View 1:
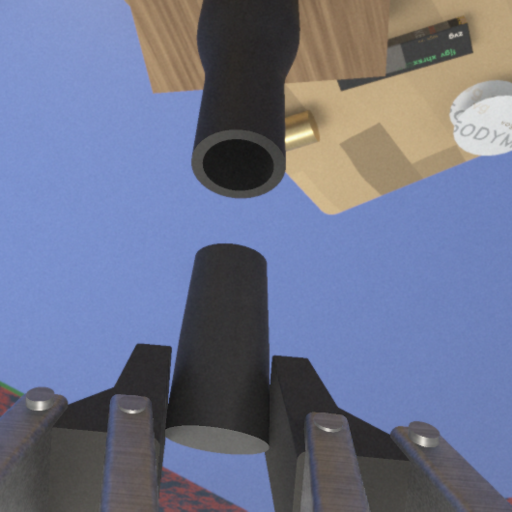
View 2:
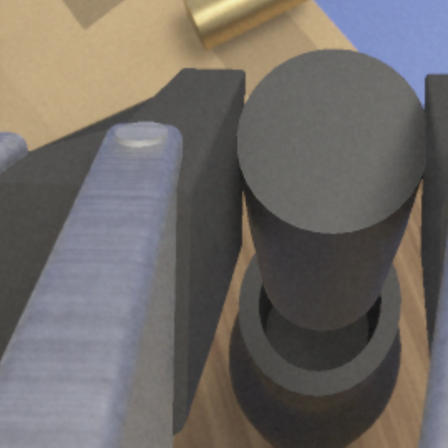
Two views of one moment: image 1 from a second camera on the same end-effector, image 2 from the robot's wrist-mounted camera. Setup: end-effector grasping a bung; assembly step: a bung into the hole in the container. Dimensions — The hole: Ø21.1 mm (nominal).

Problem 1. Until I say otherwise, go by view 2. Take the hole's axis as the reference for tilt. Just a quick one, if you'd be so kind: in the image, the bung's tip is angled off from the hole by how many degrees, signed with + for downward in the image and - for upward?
+9°
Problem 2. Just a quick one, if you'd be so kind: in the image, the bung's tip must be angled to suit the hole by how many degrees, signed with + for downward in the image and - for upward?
-9°
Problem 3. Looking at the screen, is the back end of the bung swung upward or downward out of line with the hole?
upward
